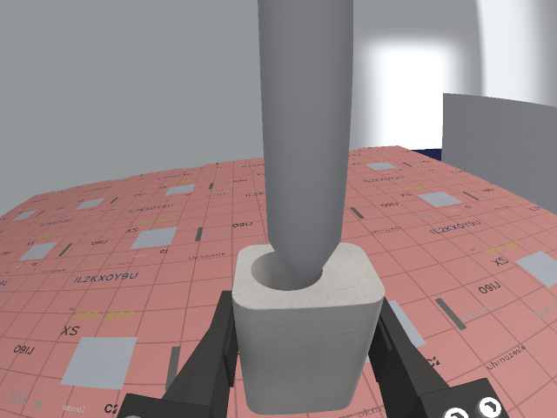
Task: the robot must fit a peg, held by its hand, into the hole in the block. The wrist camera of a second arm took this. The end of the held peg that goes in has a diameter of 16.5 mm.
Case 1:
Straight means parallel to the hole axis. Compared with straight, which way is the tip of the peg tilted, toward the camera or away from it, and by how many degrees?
Away from the camera, 7°
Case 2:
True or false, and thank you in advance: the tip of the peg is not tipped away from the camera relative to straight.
False
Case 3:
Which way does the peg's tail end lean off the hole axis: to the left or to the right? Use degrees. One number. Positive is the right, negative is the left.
-1
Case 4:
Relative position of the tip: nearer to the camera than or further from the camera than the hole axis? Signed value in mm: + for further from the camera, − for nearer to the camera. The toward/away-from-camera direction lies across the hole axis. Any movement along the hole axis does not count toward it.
-5
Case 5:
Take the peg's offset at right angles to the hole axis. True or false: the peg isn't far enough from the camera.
True
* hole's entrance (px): [286, 268]
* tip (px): [303, 267]
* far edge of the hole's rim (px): [288, 250]
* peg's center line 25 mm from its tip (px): [305, 171]
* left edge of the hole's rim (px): [251, 267]
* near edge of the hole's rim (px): [285, 290]
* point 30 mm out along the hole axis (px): [288, 155]
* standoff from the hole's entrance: 4 mm
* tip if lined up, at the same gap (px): [287, 257]
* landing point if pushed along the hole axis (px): [302, 279]
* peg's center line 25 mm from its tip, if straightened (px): [307, 166]
